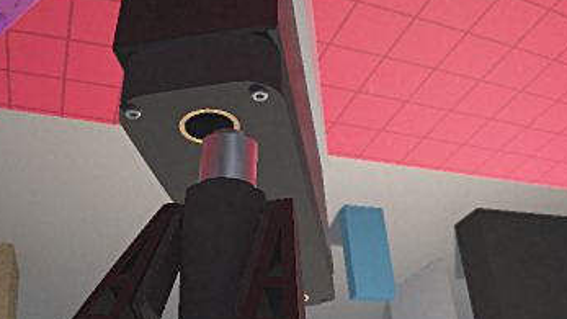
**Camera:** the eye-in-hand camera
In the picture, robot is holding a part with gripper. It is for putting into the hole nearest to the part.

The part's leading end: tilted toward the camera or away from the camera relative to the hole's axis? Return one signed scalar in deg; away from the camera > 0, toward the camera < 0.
-9
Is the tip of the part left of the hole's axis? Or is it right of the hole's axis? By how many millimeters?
Right, 5.2 mm
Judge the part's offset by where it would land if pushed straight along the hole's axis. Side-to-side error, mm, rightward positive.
5.2 mm
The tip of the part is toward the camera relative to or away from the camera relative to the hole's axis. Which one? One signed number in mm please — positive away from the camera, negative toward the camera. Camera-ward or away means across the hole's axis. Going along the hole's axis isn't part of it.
-15.9
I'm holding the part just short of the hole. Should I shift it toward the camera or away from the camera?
I should shift it away from the camera.
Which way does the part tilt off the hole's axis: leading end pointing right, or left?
Right
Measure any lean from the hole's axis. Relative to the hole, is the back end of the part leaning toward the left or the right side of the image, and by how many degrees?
Toward the left side, 4 degrees
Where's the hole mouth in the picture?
(209, 126)
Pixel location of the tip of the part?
(230, 136)
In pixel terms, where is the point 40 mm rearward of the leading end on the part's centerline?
(221, 313)
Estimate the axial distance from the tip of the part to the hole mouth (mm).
13.4 mm
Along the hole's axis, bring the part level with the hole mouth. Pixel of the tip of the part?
(230, 90)
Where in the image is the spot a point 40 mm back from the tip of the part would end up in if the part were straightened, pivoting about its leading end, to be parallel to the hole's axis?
(236, 307)
